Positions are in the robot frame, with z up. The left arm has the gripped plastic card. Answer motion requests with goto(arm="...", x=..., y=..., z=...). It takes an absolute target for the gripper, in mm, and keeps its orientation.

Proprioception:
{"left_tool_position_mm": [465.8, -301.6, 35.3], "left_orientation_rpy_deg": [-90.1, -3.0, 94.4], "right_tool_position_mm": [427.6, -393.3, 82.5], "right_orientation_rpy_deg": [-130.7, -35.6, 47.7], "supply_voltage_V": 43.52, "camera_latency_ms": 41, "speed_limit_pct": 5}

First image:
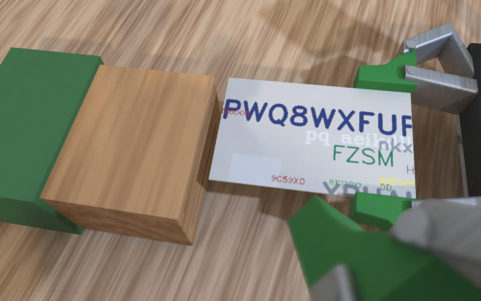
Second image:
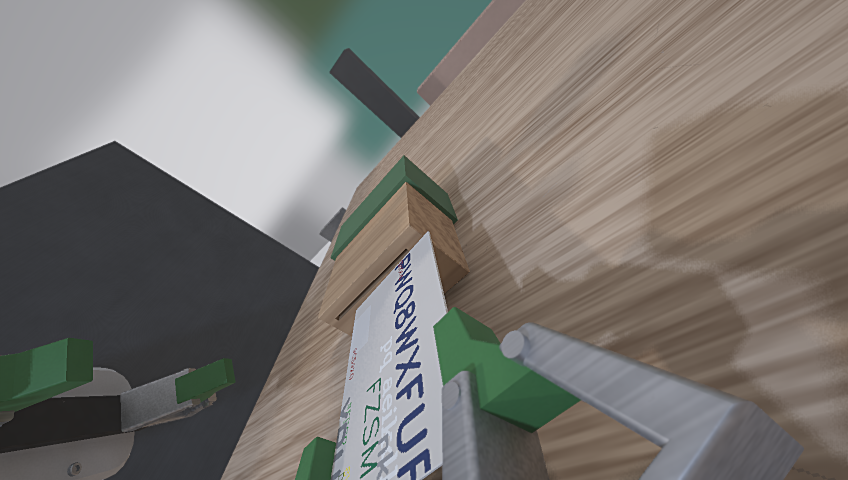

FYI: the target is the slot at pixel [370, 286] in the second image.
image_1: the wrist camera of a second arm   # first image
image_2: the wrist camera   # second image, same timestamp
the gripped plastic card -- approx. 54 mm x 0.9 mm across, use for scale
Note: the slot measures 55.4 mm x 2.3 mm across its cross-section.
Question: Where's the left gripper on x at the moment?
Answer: 465.8
